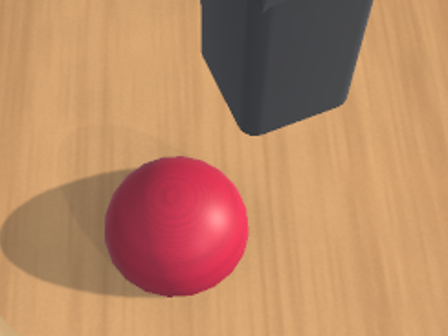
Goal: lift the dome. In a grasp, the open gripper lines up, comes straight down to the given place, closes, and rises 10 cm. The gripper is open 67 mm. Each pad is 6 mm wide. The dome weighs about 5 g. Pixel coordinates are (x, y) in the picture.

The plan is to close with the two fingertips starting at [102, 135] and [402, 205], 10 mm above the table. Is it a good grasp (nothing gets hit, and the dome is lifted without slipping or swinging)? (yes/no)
no
